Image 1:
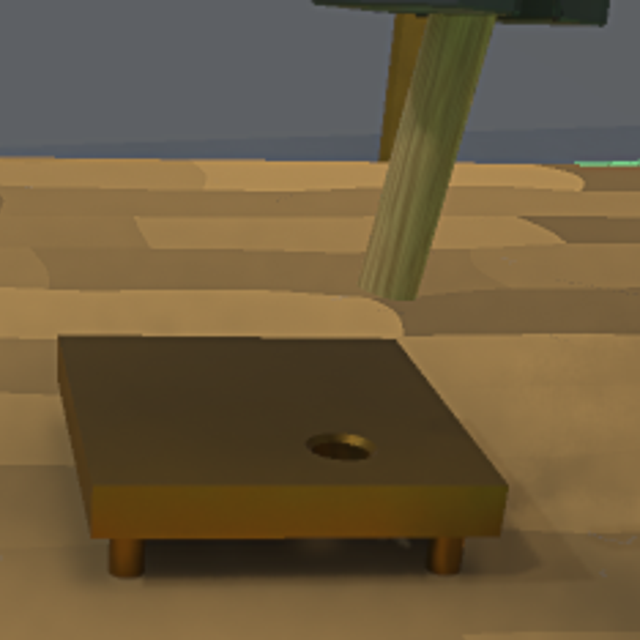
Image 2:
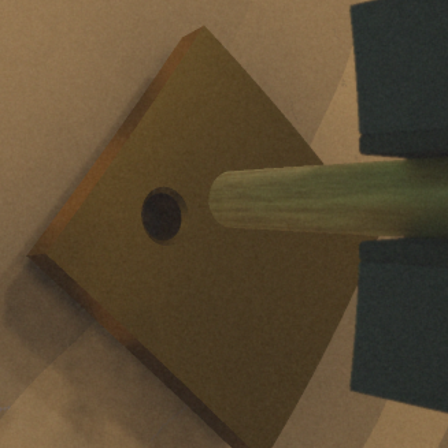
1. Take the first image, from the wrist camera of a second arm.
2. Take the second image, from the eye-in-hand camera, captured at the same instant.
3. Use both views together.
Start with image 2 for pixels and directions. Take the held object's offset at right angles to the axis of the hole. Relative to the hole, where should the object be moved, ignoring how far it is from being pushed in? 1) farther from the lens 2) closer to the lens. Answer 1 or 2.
1
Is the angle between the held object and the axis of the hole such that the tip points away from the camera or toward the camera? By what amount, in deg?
away, 7 deg
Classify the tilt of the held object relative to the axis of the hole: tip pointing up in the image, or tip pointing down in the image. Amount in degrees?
up, 6 deg
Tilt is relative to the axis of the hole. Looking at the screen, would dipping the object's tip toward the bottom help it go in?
Yes
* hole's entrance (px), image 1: (341, 446)
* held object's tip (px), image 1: (386, 291)
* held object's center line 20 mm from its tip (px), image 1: (430, 132)
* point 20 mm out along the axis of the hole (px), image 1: (358, 303)
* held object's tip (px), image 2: (231, 199)
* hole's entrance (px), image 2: (165, 216)
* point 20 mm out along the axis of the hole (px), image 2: (241, 202)
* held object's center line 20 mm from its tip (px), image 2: (324, 198)
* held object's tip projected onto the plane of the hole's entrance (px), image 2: (145, 215)
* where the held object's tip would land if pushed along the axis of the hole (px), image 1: (366, 455)
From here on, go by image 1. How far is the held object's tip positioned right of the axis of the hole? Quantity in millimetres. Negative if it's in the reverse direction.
3.5
